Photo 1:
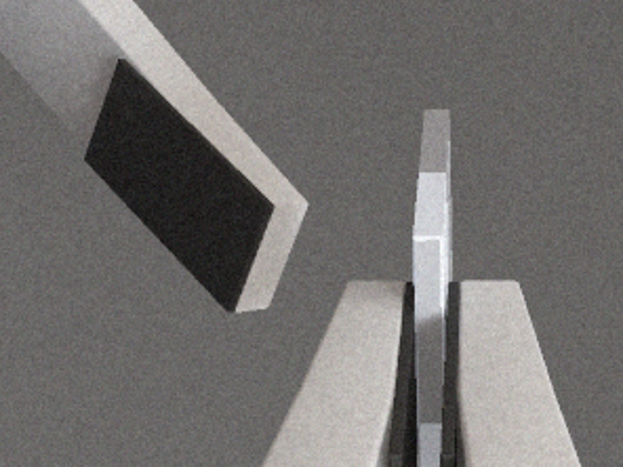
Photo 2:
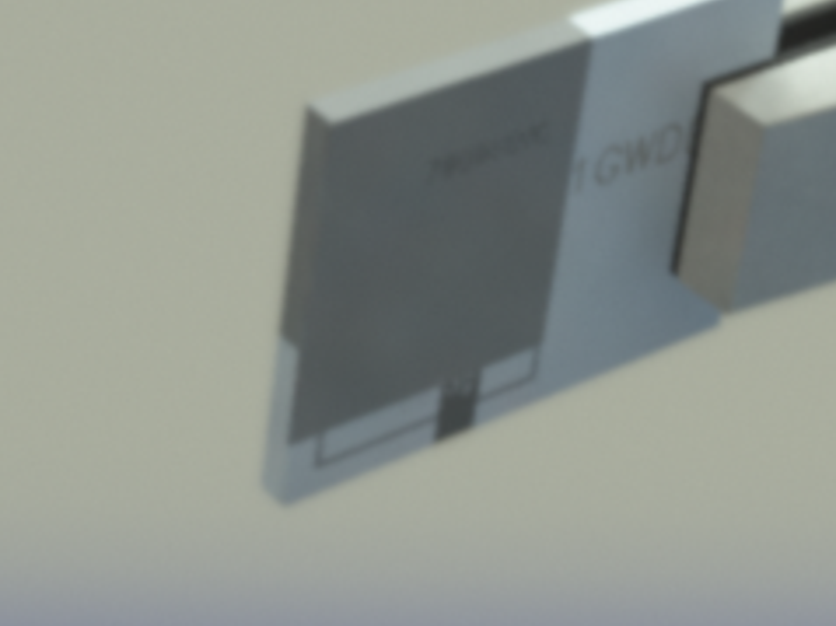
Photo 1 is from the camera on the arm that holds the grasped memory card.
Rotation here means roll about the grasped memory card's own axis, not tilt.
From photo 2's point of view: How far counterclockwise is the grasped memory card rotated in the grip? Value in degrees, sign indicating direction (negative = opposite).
-1
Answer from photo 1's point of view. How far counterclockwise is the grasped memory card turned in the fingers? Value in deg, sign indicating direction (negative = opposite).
1
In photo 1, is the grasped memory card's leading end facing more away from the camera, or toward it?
away
